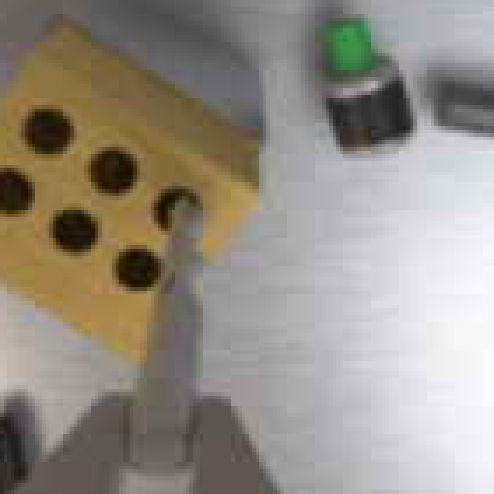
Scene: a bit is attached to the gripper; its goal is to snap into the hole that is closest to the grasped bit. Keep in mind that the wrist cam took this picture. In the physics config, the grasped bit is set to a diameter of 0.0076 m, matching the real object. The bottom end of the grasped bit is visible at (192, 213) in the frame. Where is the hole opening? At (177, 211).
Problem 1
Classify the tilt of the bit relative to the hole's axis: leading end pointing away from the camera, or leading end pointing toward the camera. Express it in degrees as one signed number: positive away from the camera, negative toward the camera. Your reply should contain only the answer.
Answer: 2
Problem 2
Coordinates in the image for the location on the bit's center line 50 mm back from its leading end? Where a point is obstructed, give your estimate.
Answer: (174, 337)
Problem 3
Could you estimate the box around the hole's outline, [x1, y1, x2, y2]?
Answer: [152, 187, 202, 234]
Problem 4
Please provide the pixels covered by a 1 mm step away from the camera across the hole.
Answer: 5.2
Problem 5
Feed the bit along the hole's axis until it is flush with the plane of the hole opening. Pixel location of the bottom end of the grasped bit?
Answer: (192, 212)
